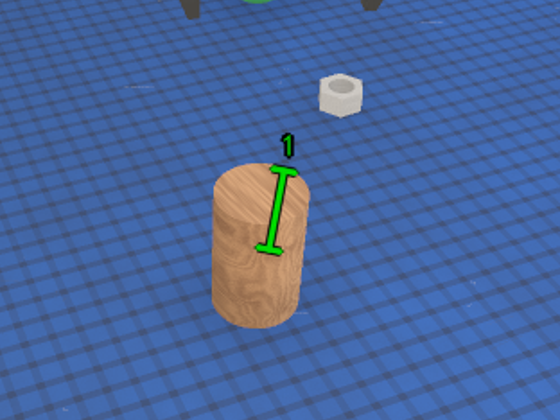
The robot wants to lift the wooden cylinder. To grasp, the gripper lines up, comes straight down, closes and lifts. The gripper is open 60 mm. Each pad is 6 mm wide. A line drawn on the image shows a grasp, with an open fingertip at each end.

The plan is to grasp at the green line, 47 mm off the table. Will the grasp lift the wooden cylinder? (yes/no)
no
